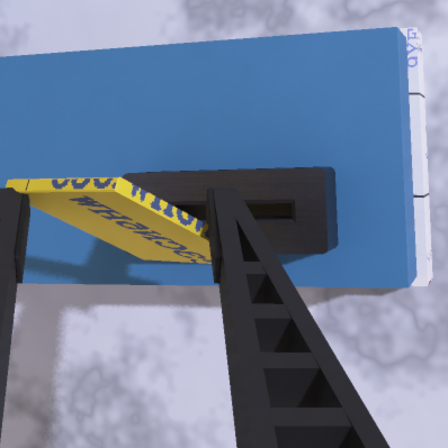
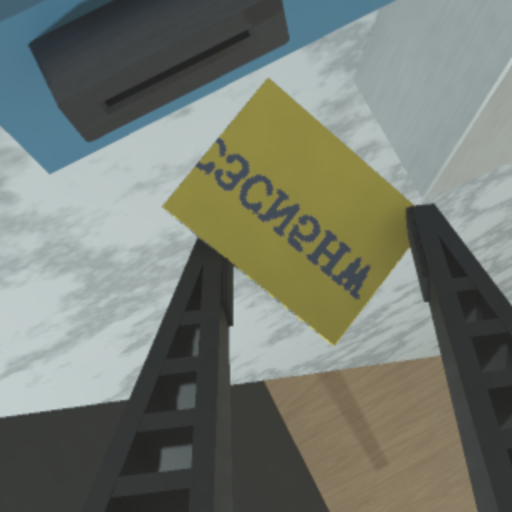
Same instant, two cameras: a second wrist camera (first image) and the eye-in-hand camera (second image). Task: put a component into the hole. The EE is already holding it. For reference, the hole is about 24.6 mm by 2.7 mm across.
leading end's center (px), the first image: (199, 257)
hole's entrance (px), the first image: (221, 212)
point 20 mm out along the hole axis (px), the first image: (188, 219)
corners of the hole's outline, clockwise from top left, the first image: (154, 205), (290, 203), (291, 219), (154, 220)
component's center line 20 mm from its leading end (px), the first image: (115, 214)
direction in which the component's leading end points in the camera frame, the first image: [0.68, 0.40, 0.62]
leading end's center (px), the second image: (214, 141)
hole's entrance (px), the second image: (179, 71)
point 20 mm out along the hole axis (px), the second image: (236, 179)
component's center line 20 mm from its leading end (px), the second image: (321, 231)
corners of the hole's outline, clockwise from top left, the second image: (104, 103), (250, 30), (252, 39), (110, 111)
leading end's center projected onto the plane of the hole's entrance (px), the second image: (167, 52)
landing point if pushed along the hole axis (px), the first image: (224, 248)
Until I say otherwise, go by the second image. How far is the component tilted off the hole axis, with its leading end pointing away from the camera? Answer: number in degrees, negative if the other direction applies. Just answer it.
-26
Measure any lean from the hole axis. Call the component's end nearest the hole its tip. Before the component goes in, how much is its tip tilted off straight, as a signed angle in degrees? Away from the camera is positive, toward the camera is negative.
-26°
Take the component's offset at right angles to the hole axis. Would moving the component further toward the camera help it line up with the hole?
No
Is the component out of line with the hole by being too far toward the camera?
Yes
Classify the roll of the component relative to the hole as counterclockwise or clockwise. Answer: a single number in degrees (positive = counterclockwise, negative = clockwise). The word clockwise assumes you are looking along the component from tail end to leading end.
-5
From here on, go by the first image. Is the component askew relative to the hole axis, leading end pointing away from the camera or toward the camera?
toward
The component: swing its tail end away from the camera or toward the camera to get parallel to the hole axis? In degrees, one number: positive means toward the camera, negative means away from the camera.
+19
